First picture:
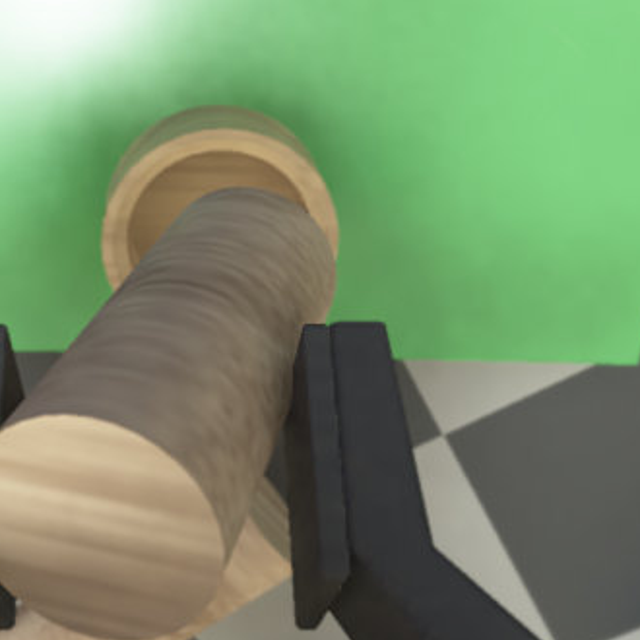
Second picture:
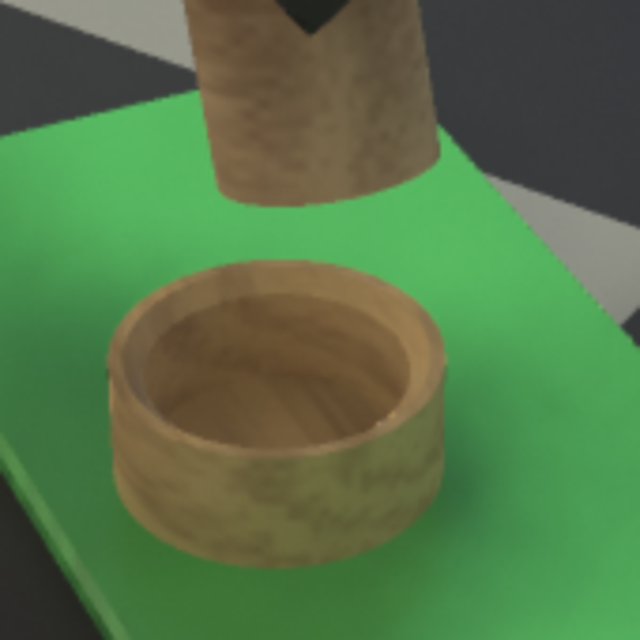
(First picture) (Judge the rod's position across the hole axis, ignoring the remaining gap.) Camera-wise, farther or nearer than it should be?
Nearer
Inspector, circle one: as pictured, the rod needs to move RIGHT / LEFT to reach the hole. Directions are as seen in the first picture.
Left
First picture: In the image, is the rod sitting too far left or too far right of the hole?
Right
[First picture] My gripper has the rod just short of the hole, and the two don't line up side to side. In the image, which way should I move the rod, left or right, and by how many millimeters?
Left, 3 mm
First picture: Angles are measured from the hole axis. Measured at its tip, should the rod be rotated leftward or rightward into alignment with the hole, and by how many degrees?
Leftward, 18°
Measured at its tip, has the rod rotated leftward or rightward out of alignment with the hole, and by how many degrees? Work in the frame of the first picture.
Rightward, 18°
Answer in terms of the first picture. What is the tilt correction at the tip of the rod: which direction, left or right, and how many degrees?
Left, 18°
